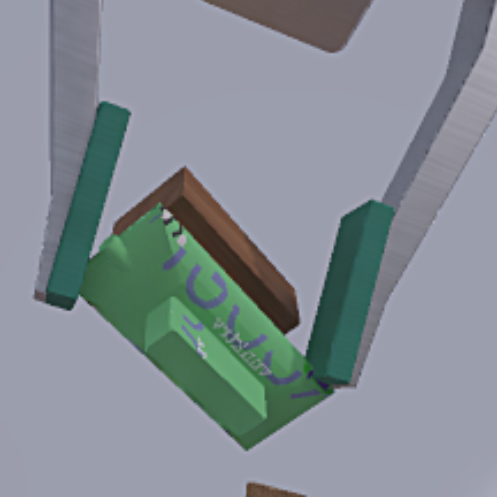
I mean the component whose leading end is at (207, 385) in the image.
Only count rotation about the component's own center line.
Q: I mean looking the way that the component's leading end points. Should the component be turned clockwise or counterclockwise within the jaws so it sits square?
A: Clockwise
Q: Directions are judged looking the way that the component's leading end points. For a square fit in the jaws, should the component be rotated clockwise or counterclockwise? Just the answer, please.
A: Clockwise
